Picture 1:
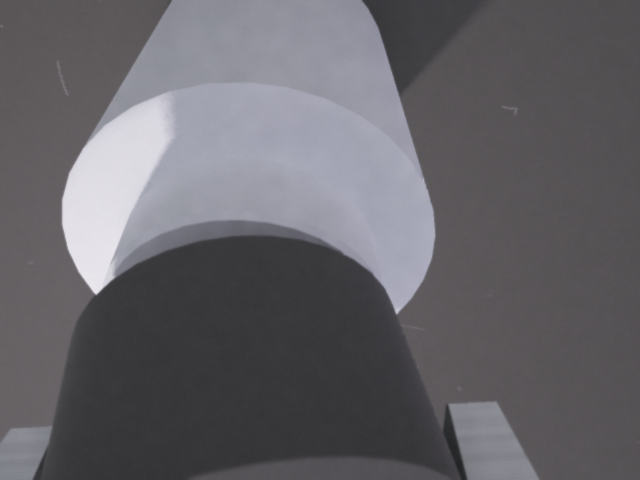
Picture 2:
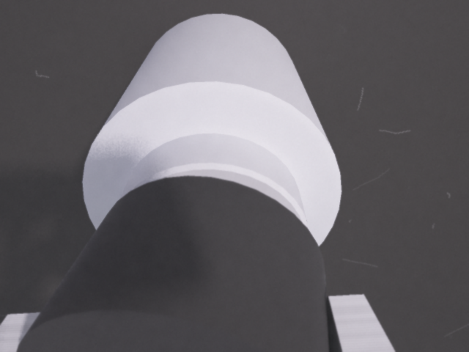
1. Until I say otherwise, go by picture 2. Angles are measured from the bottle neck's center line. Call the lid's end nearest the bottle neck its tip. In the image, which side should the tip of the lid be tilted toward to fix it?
Left
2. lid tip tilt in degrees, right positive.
9
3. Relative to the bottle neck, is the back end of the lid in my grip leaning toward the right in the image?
No
